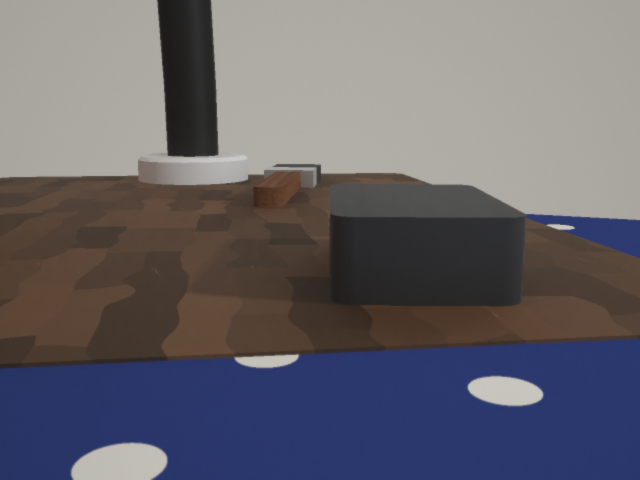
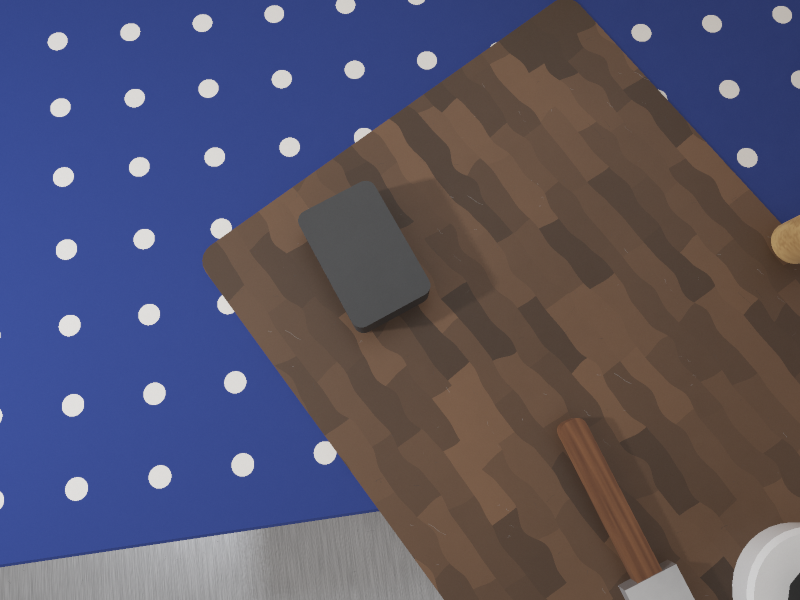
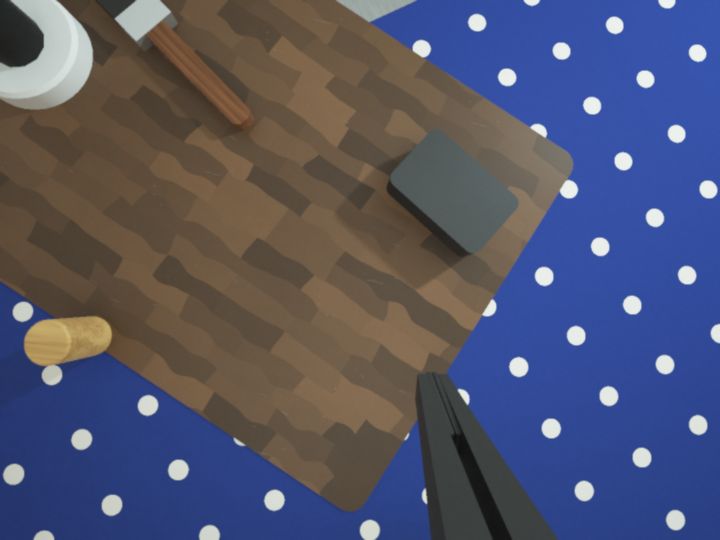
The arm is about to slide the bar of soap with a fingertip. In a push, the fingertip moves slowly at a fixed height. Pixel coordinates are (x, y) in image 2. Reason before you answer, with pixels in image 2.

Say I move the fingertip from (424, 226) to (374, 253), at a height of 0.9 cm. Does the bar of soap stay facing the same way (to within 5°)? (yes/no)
Center of mass: (364, 257)
The line of the push goes through the center of mass.
That leaves almost no lever to turn it.
Answer: yes
